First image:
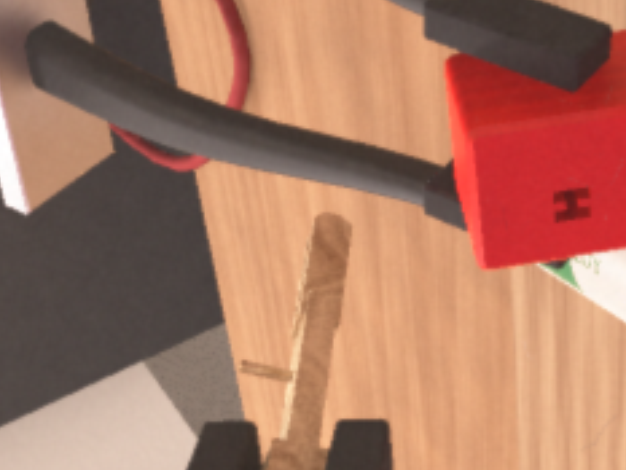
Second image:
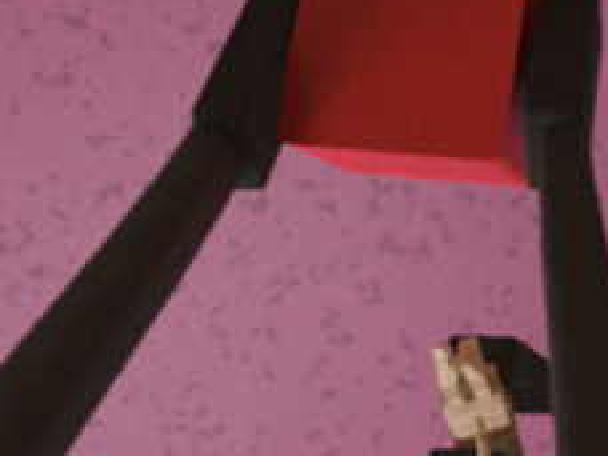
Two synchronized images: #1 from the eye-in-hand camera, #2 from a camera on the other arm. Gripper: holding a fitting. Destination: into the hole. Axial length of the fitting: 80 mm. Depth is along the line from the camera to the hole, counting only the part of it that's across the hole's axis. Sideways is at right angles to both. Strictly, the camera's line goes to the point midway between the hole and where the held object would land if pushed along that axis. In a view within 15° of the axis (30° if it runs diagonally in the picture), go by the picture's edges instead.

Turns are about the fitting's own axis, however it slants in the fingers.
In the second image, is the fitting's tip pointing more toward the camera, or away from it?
toward
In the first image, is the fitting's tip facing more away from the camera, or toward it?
away
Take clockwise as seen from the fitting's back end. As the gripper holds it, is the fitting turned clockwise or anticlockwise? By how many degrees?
clockwise, 21.4°
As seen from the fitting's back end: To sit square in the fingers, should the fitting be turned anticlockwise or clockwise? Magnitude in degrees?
anticlockwise, 21.4°
